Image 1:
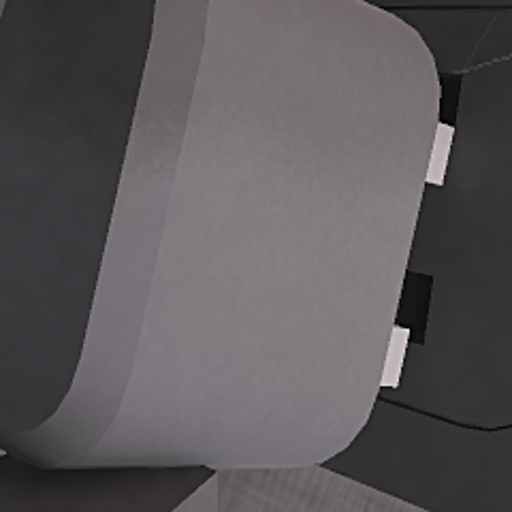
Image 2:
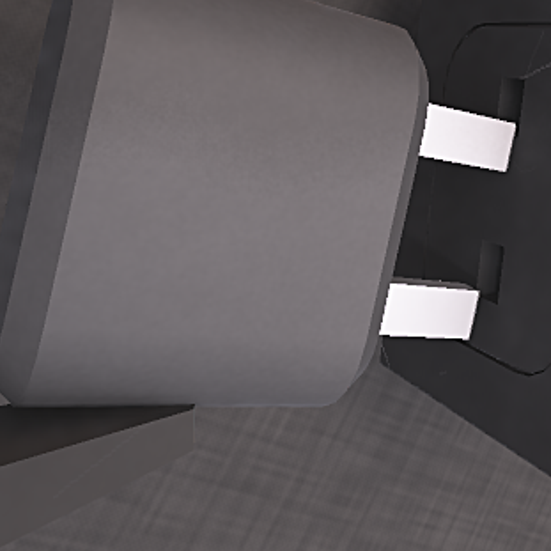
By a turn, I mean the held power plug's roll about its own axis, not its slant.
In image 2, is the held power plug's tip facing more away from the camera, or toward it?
away
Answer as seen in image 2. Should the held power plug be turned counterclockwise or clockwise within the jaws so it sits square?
counterclockwise
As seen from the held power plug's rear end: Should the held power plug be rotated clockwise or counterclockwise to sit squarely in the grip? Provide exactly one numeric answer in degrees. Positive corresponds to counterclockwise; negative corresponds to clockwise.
+9
